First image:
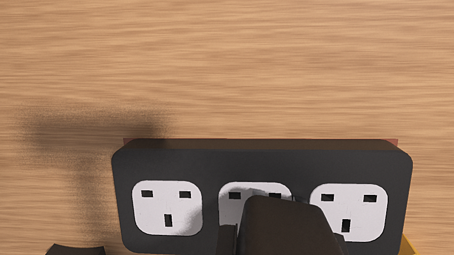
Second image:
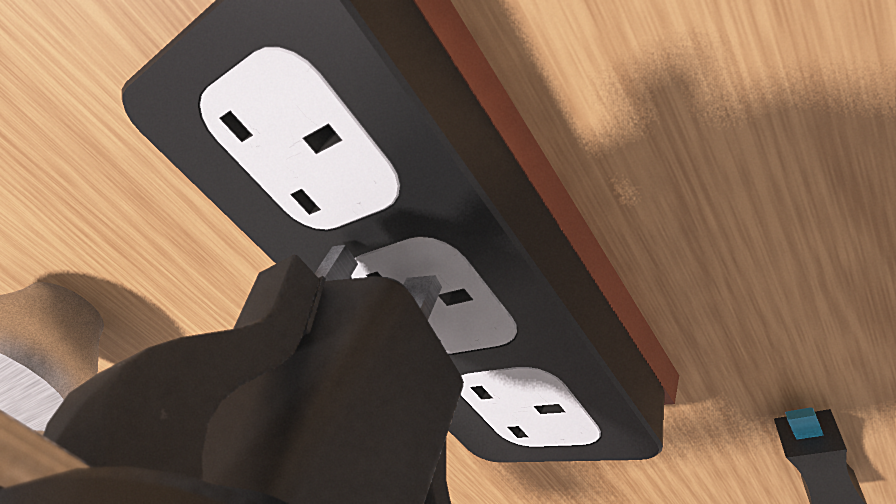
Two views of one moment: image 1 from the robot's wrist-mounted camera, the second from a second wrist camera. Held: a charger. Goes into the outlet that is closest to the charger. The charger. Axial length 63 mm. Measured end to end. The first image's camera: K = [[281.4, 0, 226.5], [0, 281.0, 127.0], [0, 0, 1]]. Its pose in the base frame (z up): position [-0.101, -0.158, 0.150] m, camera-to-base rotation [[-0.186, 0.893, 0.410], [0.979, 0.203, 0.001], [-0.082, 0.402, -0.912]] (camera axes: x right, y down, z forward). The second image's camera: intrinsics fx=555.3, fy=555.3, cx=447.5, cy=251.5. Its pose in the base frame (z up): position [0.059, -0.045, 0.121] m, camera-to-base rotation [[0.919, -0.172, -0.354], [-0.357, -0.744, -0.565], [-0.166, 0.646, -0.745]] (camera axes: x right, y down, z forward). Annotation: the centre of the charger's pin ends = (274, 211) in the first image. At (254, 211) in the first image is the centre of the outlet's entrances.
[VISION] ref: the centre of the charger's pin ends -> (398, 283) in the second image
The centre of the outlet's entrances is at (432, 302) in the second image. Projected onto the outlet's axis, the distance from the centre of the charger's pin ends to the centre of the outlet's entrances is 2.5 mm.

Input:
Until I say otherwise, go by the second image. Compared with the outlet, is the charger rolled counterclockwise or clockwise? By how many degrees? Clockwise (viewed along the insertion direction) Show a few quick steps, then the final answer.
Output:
Across its leading end, its midline runs from (361, 286) to (439, 279)
Matched to the outlet, that would run from (365, 292) to (435, 273)
So it's rolled about 11° clockwise
Final answer: Clockwise, 11°
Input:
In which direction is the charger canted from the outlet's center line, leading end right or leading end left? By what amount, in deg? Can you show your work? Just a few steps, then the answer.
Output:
Leading end at (398, 283)
50 mm back along its center line: (301, 475)
If it were straight, that would be at (305, 479)
The difference has a component of 5.4 px left
At about 5.44 px/mm, that's 5.4 / 5.44 = 1.0 mm
Its back end leans asin(1.0 / 50) = 1° that way, so its leading end points right
Final answer: Right, 1°
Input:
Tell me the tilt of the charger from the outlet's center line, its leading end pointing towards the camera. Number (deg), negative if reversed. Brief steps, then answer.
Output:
Leading end at (398, 283)
50 mm back along its center line: (301, 475)
If it were straight, that would be at (305, 479)
The difference has a component of 1.5 px closer to the camera
At about 1.71 px/mm, that's 1.5 / 1.71 = 0.9 mm
Its back end leans asin(0.9 / 50) = 1° that way, so its leading end points farther from the camera
Final answer: -1
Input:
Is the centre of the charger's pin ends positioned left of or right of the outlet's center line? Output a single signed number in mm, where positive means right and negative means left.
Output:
-9.6
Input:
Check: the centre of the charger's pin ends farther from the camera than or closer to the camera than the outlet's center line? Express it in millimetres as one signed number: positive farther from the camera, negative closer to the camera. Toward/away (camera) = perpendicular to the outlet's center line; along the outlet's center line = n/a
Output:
-5.3
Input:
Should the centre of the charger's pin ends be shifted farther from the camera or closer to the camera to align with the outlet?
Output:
Farther
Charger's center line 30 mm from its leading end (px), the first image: (281, 248)
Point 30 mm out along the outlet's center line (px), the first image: (255, 247)
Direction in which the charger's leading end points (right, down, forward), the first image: [0.06, -0.26, 0.96]
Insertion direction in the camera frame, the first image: [0.09, -0.26, 0.96]
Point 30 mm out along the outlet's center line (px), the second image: (390, 405)
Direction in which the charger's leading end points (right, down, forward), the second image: [0.30, -0.67, 0.68]
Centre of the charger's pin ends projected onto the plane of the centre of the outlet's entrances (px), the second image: (402, 275)
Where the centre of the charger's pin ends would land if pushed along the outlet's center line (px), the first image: (274, 209)
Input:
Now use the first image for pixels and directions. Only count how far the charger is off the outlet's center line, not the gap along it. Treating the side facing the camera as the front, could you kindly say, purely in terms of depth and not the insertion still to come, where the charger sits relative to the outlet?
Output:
In front of it
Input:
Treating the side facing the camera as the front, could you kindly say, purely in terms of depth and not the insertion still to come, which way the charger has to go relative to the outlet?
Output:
Toward the back
